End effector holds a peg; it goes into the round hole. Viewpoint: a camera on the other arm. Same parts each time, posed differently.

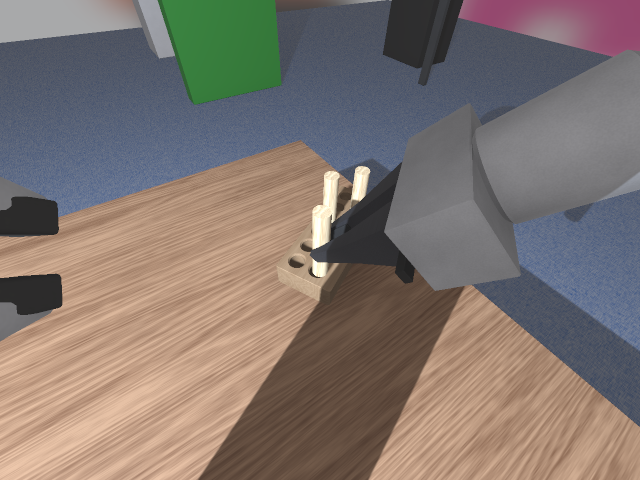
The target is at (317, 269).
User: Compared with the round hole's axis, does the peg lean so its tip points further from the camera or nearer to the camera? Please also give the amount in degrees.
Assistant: 0°
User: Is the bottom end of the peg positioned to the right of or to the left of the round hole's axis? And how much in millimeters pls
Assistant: 3 mm right

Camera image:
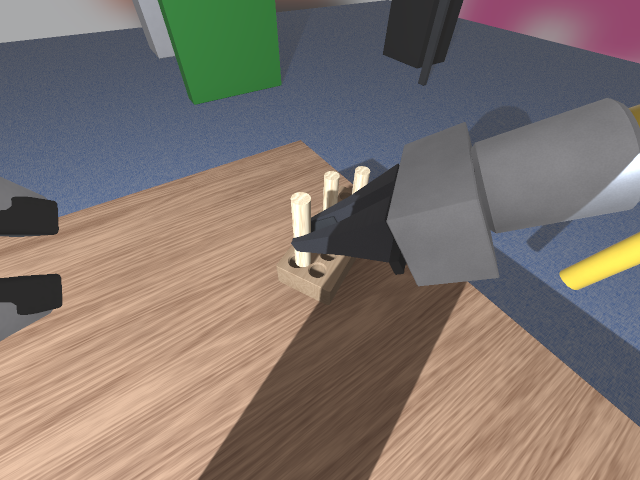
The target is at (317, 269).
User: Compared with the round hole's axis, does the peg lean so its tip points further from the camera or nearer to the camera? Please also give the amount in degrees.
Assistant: 0°
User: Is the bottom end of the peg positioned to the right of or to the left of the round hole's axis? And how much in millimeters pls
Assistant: 15 mm left

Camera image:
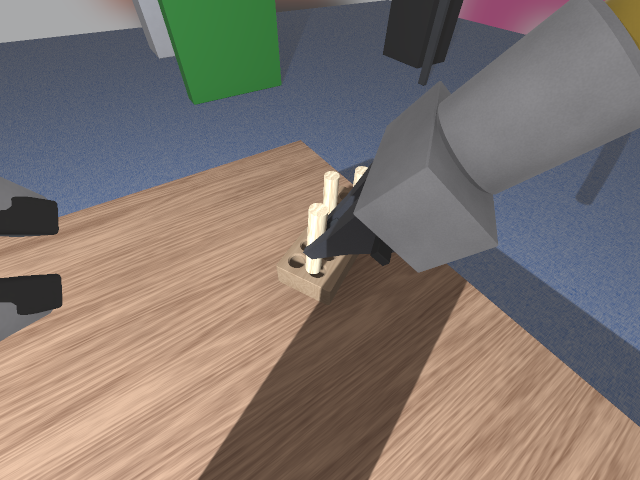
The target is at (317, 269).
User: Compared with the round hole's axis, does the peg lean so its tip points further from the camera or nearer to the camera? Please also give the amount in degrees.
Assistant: 1° further
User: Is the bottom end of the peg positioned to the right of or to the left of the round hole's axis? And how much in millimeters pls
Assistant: 5 mm left

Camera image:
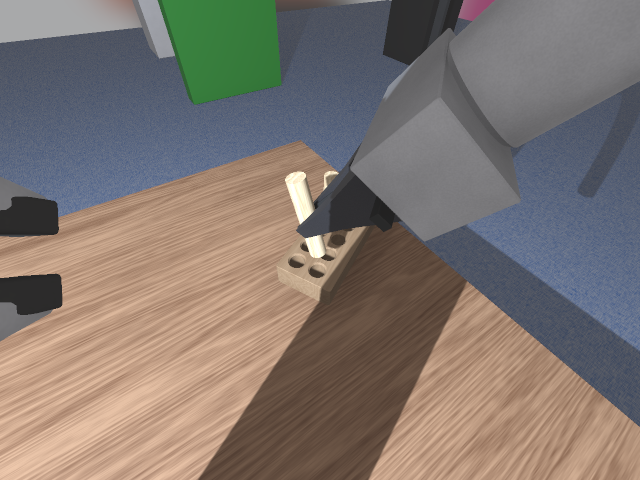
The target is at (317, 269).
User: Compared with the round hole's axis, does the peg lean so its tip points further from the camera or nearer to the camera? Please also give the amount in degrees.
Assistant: 4° nearer
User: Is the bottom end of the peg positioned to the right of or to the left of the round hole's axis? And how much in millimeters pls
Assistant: 0 mm
